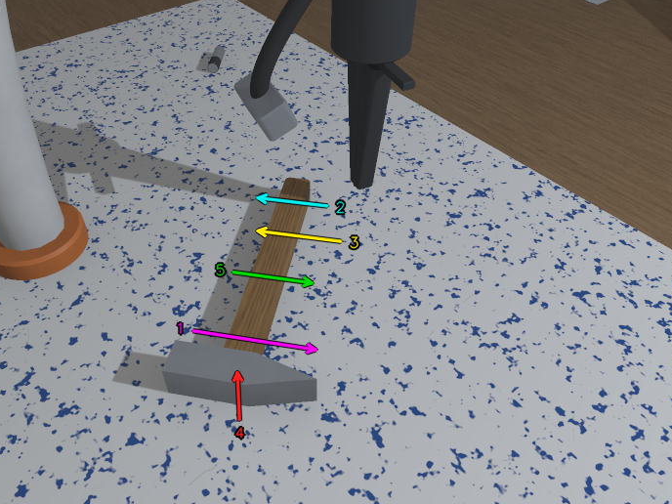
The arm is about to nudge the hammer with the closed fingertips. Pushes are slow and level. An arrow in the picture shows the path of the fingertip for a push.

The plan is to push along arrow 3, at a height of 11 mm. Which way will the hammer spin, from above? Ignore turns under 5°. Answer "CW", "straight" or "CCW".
CCW
